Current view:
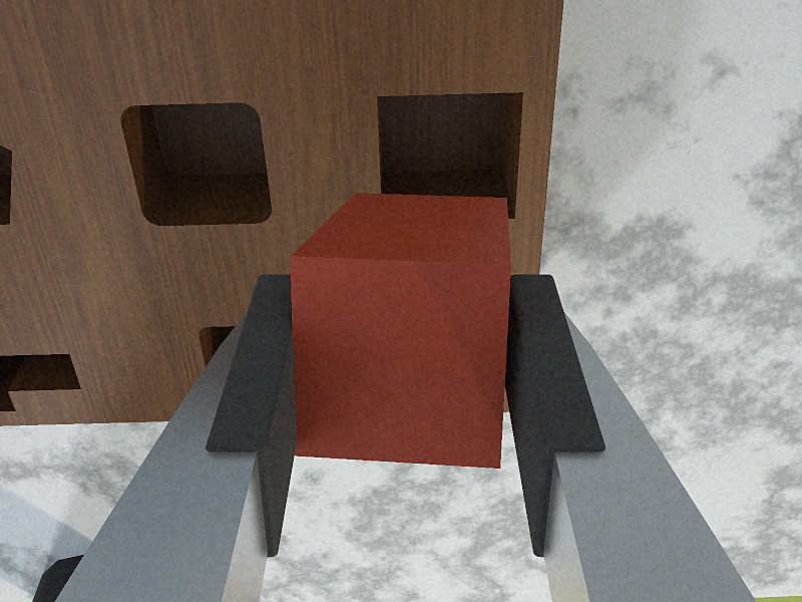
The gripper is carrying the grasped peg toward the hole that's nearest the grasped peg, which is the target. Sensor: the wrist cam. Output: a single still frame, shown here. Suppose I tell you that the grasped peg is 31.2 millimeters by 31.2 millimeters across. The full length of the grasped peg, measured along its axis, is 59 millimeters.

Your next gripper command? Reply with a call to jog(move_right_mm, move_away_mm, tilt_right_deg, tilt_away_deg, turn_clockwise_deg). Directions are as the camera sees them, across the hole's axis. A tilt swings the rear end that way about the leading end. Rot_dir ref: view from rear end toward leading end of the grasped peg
jog(7.2, 0.5, 5, 21, -1)
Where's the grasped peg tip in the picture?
(428, 269)
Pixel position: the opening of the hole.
(449, 160)
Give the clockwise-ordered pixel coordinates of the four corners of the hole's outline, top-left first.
(376, 96), (523, 92), (515, 218), (382, 222)
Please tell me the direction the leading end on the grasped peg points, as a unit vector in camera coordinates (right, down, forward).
[0.10, -0.28, 0.95]
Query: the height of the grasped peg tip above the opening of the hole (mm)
48.3 mm
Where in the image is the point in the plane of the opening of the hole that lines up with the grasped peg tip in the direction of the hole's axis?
(421, 161)
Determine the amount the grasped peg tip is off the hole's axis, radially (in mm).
7.2 mm
